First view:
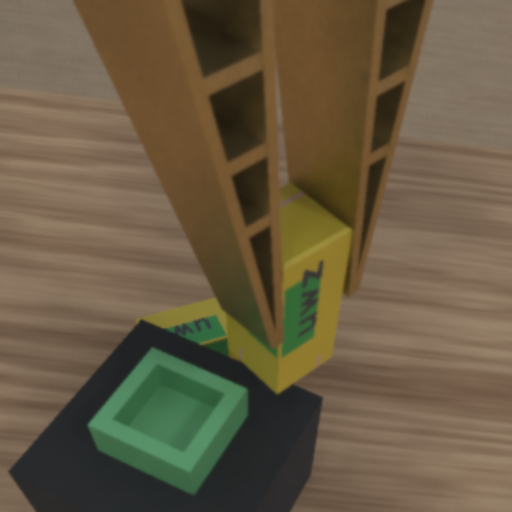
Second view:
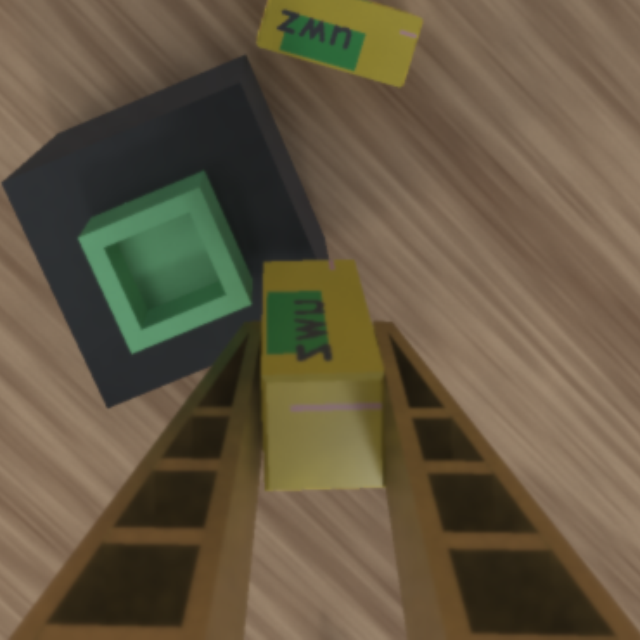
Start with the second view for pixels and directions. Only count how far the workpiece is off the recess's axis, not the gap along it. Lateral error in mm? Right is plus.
23 mm
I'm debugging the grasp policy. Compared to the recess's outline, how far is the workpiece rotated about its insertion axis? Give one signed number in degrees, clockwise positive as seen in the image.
21°
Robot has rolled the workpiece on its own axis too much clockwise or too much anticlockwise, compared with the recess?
clockwise
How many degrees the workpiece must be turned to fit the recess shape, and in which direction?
21° counterclockwise
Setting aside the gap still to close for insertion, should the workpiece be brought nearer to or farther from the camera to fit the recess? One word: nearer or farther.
nearer
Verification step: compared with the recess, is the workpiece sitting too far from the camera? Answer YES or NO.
YES
